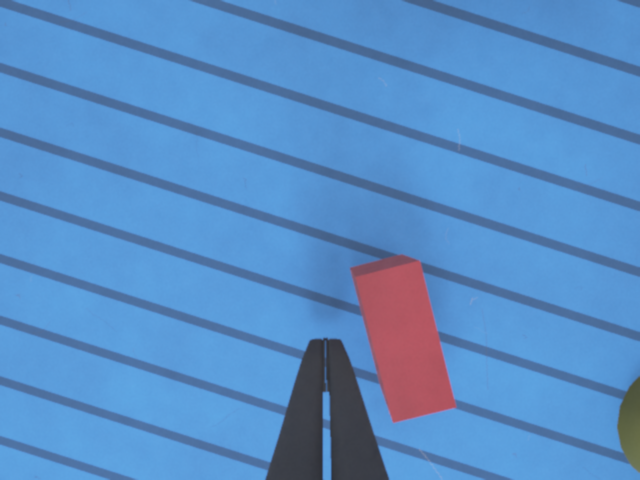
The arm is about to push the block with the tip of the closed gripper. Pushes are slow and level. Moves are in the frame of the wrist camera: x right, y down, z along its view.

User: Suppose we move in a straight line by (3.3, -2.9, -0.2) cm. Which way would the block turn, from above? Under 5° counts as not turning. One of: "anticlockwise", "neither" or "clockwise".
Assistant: clockwise

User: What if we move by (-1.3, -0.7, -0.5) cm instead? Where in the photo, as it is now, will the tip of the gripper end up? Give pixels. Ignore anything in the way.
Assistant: (294, 328)

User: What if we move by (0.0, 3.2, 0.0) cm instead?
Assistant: (325, 414)

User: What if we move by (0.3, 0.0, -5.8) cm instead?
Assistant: (341, 410)

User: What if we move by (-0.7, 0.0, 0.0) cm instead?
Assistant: (310, 342)

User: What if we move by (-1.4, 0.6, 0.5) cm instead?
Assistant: (295, 351)
